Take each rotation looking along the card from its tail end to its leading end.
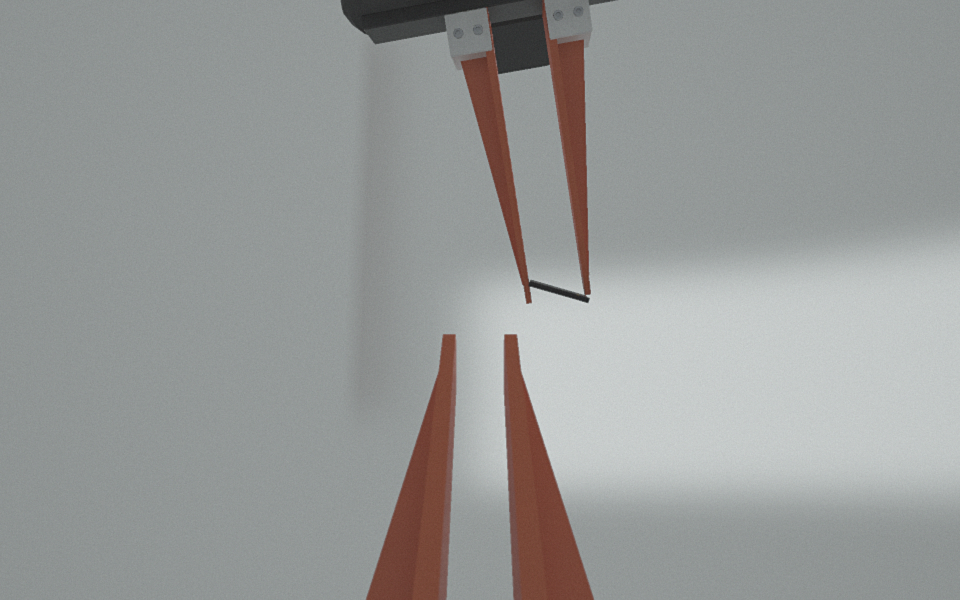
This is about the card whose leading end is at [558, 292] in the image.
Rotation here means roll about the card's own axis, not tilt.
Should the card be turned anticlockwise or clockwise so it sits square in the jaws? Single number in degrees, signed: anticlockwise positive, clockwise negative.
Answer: -25

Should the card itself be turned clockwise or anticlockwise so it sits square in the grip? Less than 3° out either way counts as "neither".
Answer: clockwise
